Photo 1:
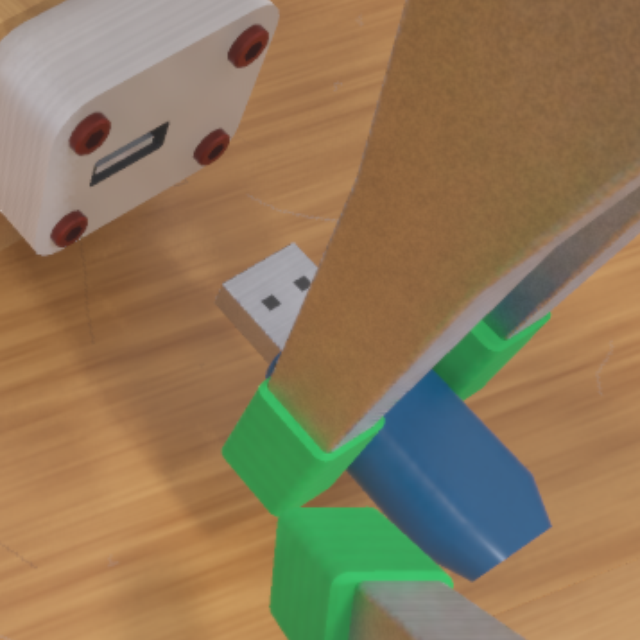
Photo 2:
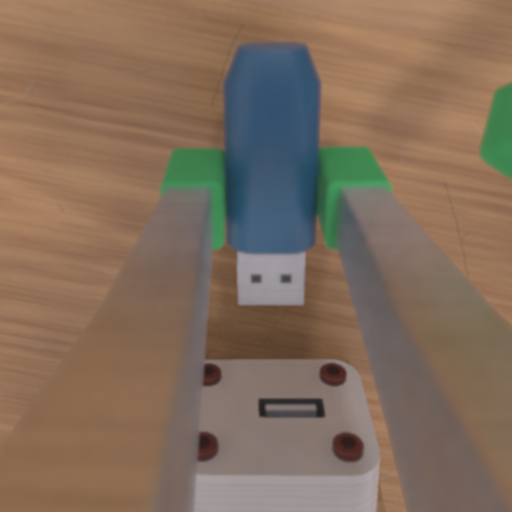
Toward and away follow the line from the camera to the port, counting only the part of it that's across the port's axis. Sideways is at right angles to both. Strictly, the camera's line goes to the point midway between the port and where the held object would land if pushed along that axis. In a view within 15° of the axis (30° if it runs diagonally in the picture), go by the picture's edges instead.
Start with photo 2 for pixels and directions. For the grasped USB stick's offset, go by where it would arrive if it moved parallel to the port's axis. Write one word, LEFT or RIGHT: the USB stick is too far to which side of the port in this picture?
LEFT

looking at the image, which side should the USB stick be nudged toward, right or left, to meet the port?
right

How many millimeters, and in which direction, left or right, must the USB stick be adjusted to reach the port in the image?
4 mm, right

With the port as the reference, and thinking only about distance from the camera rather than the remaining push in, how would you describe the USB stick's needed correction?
Closer to the camera

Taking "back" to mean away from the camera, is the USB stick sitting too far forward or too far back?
too far back

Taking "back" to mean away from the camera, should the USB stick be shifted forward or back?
forward
